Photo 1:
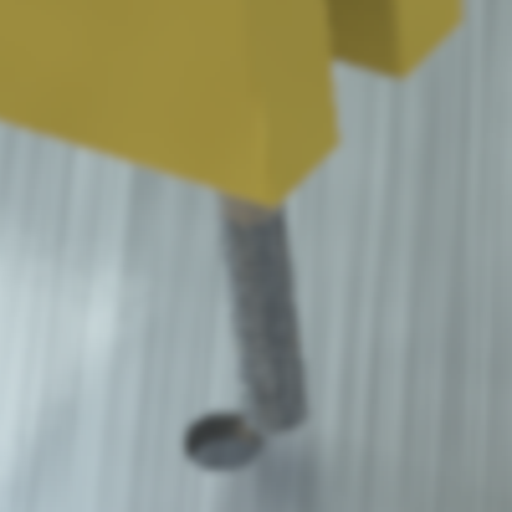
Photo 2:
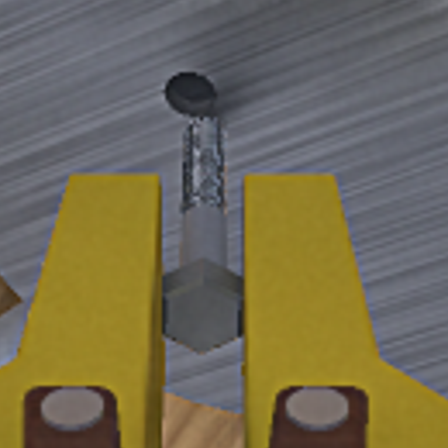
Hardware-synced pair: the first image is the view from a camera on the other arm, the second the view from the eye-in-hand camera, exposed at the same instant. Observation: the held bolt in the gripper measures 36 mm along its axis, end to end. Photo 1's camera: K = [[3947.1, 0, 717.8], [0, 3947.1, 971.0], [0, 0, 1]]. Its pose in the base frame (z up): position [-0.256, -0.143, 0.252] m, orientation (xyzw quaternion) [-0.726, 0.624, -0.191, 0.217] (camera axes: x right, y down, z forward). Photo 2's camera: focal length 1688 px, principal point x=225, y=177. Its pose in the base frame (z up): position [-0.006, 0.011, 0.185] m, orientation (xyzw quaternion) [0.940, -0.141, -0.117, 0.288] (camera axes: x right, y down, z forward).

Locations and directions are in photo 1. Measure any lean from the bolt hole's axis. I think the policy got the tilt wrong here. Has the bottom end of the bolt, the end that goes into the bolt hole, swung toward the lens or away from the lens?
toward
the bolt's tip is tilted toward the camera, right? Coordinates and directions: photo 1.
yes
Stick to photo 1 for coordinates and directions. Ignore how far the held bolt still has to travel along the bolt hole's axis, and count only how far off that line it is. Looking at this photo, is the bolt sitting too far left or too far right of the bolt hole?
It's sitting too far right.
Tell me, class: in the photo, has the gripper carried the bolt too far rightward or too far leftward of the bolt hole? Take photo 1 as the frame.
It has carried it too far rightward.
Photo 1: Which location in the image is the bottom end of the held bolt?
x=276, y=417
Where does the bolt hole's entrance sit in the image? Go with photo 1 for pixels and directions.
x=223, y=441
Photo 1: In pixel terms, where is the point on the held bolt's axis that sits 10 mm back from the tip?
x=263, y=309
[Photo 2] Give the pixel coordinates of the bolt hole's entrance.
x=190, y=94
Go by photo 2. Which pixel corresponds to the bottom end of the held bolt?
x=206, y=135
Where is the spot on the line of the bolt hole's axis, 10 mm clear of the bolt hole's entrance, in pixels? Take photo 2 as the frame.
x=176, y=143
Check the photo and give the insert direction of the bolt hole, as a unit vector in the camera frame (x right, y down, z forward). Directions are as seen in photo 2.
[0.14, -0.57, 0.81]
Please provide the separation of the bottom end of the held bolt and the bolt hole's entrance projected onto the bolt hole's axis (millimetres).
2.6
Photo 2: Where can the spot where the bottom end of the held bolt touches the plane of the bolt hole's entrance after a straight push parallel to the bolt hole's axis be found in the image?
x=209, y=122
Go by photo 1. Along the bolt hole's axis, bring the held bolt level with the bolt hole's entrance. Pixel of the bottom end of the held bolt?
x=279, y=440
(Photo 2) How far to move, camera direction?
3.1 mm toward the camera.
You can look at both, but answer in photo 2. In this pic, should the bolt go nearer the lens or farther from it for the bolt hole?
Nearer
